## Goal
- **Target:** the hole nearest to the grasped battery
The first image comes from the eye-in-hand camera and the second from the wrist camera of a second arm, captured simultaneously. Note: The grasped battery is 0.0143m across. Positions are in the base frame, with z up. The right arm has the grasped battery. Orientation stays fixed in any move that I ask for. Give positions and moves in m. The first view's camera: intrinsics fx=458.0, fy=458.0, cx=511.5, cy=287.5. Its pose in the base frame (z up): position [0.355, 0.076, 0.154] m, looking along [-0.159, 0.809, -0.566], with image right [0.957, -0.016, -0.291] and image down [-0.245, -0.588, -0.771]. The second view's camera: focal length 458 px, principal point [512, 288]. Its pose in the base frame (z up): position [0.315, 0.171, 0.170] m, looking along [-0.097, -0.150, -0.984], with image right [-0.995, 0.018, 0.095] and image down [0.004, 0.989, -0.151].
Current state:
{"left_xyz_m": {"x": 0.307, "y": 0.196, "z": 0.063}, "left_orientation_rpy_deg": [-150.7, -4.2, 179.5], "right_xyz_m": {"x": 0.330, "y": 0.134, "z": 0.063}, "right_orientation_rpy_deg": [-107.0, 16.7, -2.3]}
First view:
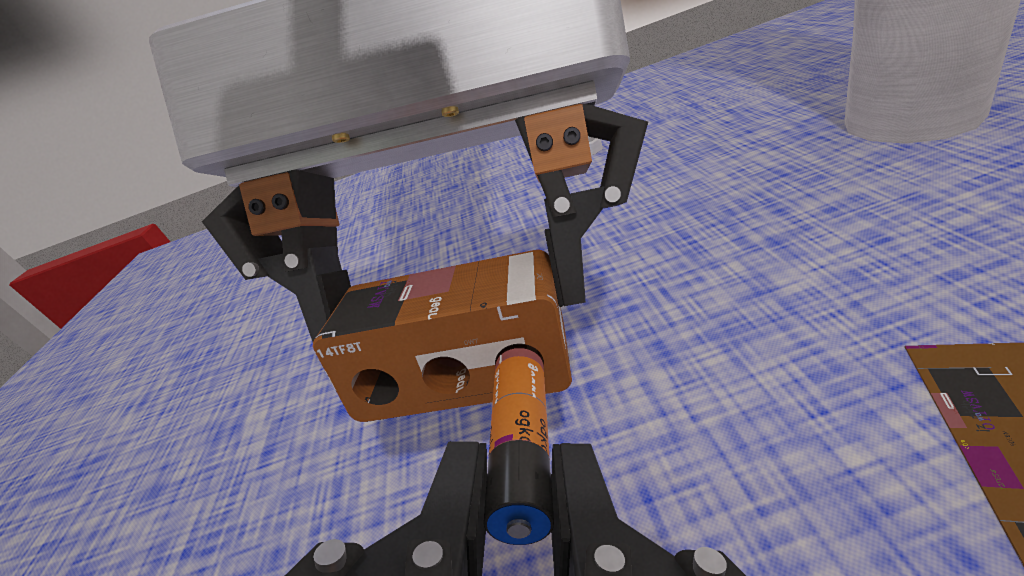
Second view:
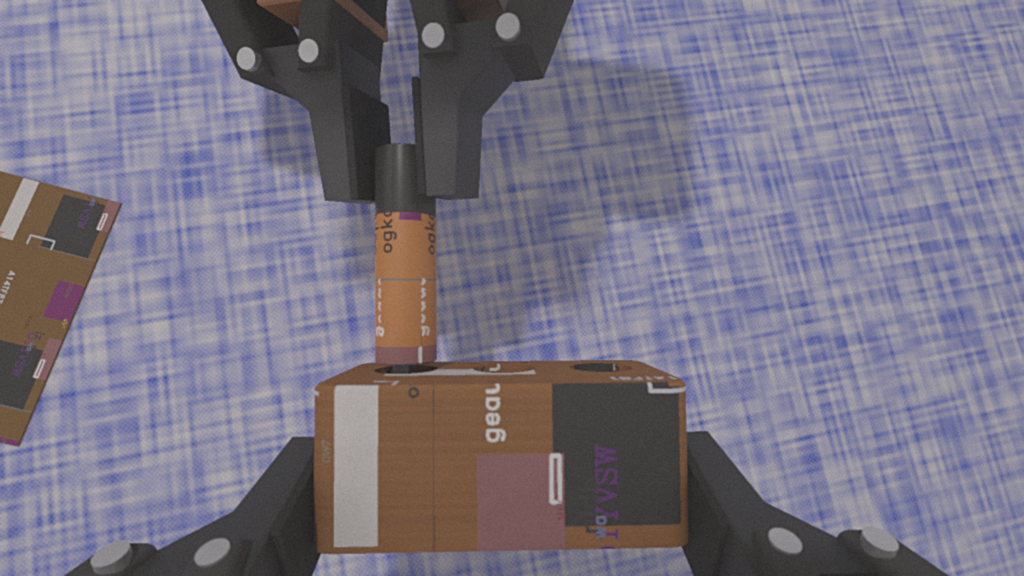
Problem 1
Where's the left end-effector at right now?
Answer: {"x": 0.307, "y": 0.196, "z": 0.063}

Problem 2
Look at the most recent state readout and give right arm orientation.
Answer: [-107.0, 16.7, -2.3]

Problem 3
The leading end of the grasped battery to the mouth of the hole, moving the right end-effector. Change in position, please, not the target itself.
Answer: {"x": 0.000, "y": 0.002, "z": 0.000}
